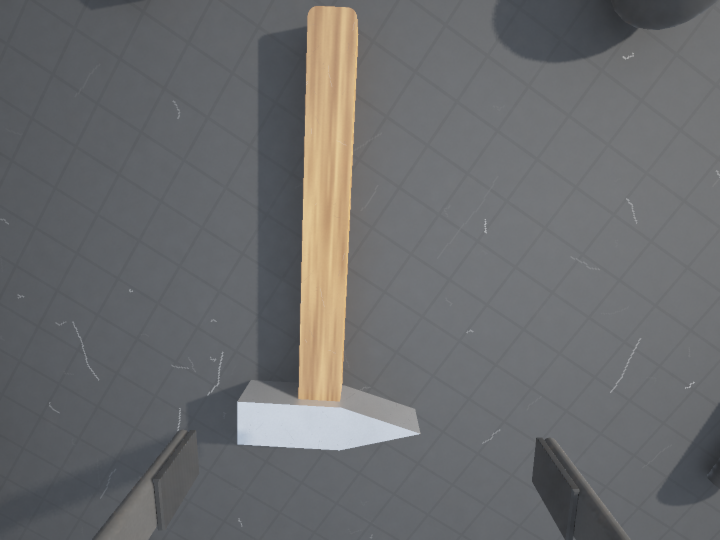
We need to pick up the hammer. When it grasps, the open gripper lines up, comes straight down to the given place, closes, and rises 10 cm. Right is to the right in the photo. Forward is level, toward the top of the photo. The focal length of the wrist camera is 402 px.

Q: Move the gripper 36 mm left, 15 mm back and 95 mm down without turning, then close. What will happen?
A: It's held firmly, and lifts cleanly.

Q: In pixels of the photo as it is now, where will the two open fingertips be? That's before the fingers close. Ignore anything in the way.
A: (206, 368) and (398, 372)

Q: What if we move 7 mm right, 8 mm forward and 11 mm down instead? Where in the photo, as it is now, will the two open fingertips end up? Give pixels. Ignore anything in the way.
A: (229, 412) and (544, 419)

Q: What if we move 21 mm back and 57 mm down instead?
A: (251, 416) and (481, 421)

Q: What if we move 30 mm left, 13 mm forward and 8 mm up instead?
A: (85, 429) and (446, 437)

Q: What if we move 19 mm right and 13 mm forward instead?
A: (253, 416) and (596, 423)

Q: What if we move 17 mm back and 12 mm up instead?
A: (185, 527) and (545, 536)

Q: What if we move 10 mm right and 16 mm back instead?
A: (230, 494) and (559, 503)

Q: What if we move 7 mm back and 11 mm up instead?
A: (185, 494) and (546, 503)

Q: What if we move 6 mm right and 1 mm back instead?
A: (216, 455) and (551, 463)
